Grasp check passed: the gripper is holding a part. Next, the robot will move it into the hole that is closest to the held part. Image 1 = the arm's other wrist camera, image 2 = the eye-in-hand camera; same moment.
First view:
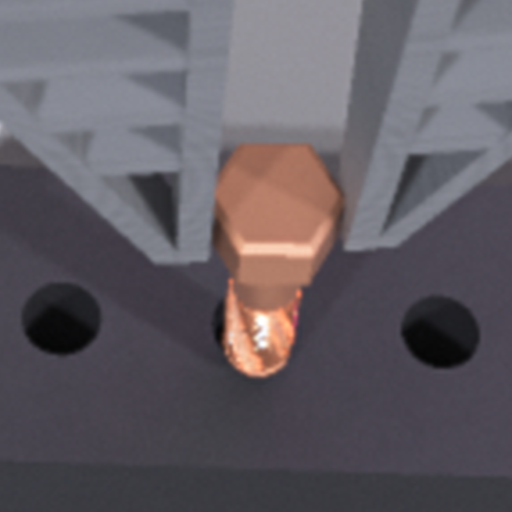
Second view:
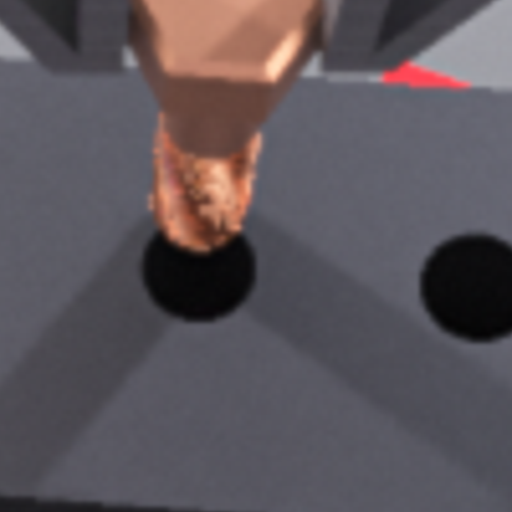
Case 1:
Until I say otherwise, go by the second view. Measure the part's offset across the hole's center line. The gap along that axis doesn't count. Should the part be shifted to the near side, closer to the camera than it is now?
Yes

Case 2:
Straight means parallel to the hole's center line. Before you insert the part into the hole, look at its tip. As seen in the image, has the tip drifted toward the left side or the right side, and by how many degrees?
The left side, 3 degrees

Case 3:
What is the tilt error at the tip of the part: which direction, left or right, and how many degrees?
Left, 3°

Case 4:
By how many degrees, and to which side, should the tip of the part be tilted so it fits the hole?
3° to the right
